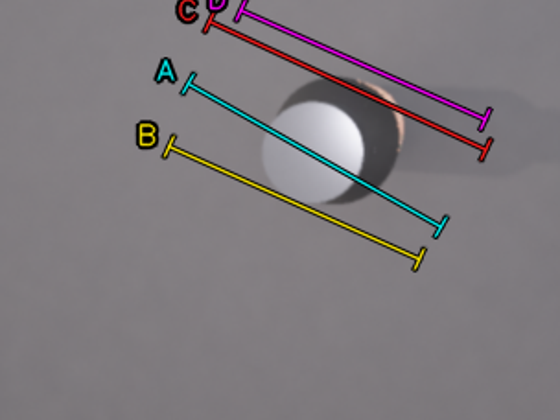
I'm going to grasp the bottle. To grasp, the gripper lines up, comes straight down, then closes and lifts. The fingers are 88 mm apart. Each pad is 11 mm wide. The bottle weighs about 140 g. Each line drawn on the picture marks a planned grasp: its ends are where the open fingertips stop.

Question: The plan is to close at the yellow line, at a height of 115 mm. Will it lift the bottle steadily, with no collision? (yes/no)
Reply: no
